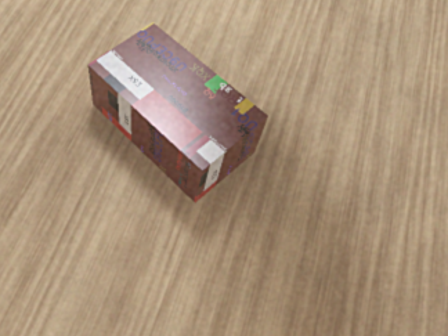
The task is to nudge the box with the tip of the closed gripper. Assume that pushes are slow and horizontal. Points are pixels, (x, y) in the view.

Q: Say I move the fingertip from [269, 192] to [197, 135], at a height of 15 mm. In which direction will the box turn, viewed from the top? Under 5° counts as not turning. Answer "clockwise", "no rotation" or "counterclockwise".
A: no rotation
